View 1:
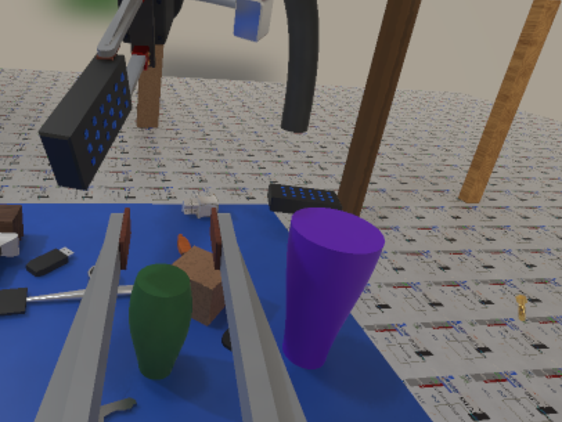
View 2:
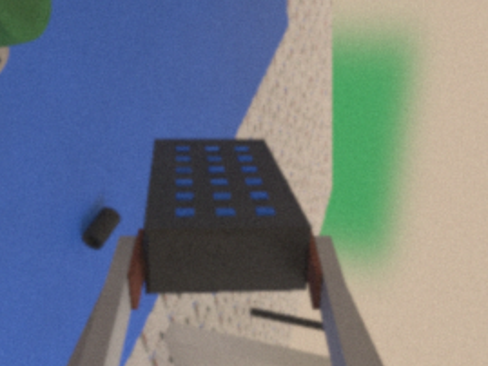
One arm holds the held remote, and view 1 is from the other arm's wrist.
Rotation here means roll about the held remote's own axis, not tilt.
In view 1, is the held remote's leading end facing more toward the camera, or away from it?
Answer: Toward
